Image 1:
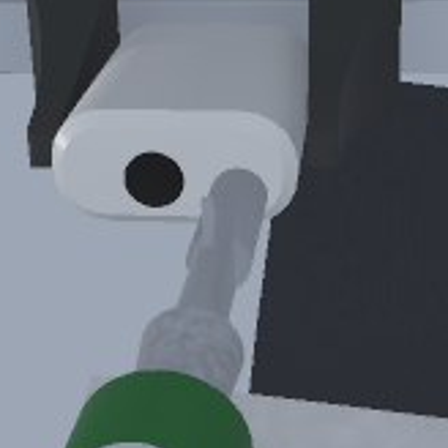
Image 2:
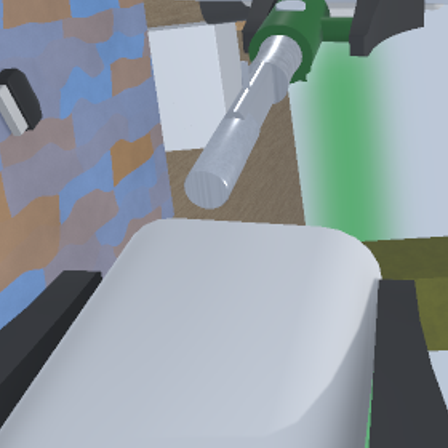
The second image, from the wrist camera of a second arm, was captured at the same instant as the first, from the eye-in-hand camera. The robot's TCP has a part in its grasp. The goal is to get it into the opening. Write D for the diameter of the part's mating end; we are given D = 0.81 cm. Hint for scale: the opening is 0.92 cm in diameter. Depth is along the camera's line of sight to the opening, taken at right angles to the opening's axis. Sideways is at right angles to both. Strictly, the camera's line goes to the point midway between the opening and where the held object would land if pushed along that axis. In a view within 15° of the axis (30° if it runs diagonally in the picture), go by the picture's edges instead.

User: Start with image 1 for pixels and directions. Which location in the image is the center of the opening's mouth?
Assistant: (153, 180)
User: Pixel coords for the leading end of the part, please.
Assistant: (239, 193)
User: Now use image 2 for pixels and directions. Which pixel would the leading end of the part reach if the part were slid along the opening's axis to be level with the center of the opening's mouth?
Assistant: (175, 242)
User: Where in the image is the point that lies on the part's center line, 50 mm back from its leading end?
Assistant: (273, 67)
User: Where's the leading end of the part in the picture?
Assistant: (206, 190)
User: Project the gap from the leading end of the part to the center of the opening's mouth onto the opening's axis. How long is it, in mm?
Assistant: 13.9 mm
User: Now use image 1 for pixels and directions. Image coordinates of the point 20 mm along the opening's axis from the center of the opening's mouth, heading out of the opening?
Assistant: (126, 241)
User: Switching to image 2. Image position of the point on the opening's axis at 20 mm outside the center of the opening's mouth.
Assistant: (300, 197)
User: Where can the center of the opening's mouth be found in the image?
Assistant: (274, 274)
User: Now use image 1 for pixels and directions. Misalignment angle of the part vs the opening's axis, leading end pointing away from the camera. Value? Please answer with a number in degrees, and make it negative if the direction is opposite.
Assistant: 2
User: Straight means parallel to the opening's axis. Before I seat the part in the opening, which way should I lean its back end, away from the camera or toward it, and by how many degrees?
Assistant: Away from the camera, by 2 degrees.
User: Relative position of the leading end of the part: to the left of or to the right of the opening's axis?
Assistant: right
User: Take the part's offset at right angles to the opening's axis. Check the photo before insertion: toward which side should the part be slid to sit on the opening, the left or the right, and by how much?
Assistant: The left, 12.5 mm
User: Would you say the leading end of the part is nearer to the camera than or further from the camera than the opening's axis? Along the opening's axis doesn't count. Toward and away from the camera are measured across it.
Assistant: nearer
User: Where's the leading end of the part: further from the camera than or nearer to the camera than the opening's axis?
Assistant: nearer
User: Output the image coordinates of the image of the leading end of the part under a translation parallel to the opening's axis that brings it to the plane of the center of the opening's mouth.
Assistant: (250, 154)
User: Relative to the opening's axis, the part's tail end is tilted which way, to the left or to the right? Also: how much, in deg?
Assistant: left, 1 degree
